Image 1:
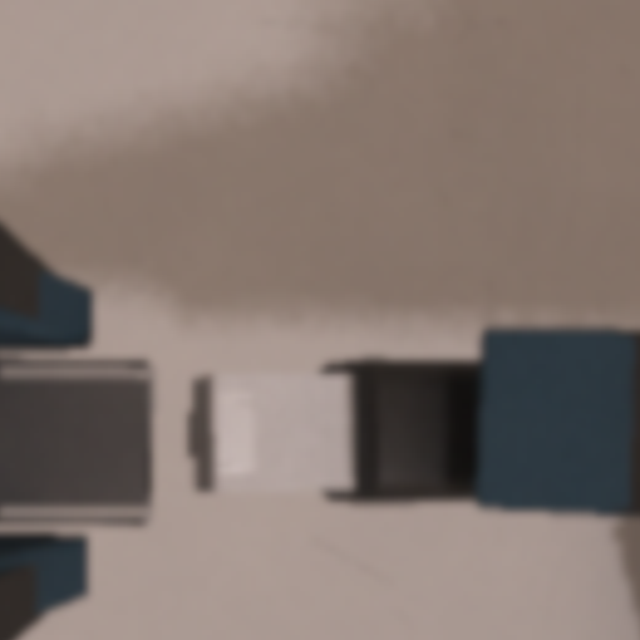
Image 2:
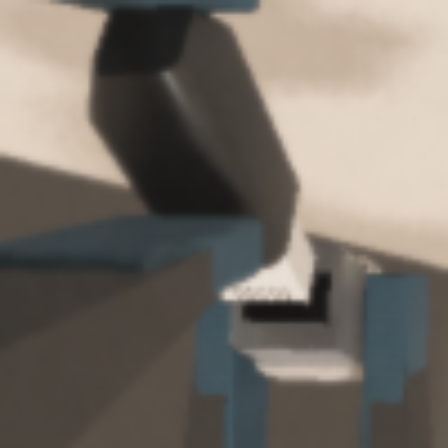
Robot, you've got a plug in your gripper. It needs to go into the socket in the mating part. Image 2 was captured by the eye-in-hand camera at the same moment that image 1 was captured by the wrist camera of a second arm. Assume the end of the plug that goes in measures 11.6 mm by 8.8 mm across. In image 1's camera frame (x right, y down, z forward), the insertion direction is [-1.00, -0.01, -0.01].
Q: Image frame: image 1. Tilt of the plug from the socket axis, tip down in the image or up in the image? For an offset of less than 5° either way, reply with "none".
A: none
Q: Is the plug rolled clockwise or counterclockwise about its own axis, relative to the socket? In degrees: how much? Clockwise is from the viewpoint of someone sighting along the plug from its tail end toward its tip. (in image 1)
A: 0°
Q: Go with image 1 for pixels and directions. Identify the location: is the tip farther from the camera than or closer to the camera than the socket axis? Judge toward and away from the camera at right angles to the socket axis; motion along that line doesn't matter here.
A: farther
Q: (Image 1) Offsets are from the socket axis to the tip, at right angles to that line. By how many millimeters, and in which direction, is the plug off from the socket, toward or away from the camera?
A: 1.3 mm away from the camera
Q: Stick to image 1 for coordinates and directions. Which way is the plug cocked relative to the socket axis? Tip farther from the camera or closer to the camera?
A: closer
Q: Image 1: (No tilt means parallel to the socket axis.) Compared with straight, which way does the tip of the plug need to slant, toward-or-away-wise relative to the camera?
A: Away from the camera
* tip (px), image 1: (202, 433)
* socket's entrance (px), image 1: (150, 442)
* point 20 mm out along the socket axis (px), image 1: (354, 445)
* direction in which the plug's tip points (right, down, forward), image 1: [-0.94, 0.01, -0.33]
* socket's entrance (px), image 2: (286, 295)
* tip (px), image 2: (270, 279)
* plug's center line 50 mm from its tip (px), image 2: (143, 39)
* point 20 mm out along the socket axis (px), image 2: (243, 267)
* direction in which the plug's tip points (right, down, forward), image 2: [0.22, 0.60, 0.77]
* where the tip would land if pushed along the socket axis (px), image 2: (280, 286)
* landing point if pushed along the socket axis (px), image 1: (151, 433)
